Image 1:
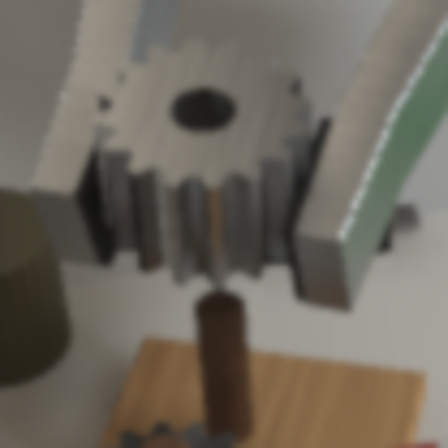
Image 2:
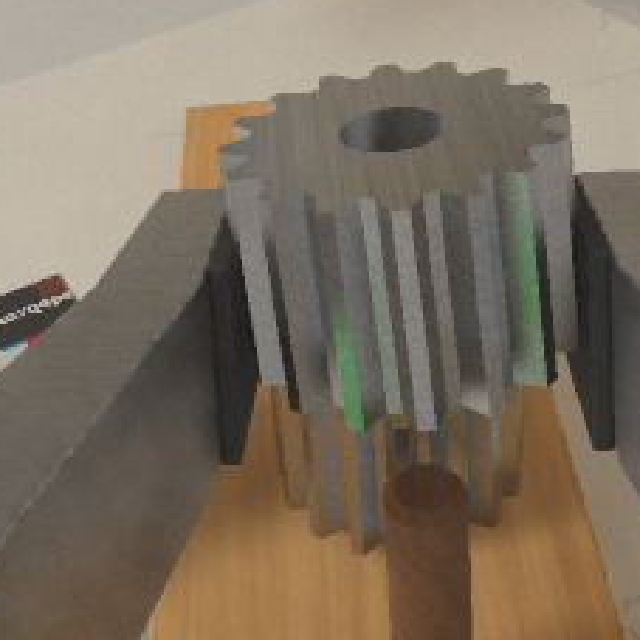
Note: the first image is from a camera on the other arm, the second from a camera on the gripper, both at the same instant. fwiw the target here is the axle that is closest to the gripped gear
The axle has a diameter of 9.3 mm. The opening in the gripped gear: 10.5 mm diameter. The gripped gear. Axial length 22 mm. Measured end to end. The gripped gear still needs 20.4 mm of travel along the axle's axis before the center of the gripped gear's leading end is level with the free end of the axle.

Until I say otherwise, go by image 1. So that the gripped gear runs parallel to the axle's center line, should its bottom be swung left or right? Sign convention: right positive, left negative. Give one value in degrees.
1

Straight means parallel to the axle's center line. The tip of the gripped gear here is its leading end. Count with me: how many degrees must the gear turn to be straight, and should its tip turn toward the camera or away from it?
8 degrees, toward the camera.

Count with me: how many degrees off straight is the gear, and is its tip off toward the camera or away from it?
8 degrees, away from the camera.

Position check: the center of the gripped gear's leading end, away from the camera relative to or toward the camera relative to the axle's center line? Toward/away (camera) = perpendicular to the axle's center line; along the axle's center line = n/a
toward

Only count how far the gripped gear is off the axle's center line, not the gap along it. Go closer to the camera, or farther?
Farther.
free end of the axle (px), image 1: [219, 301]
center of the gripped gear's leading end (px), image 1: [209, 212]
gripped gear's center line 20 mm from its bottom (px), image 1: [203, 121]
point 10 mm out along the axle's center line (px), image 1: [215, 257]
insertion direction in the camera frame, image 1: [0.01, 0.68, 0.73]
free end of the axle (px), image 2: [424, 487]
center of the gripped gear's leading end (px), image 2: [416, 327]
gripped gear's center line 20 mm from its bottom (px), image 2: [394, 150]
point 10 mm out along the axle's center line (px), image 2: [421, 415]
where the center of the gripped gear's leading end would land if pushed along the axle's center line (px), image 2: [423, 479]
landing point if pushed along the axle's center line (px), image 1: [217, 306]

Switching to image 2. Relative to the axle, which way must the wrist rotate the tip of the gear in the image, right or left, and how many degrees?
Left, 4 degrees

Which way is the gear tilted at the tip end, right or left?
Right

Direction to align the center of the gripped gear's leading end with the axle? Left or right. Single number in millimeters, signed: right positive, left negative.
0.1

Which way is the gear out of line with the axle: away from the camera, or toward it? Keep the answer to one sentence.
It is out of line away from the camera.
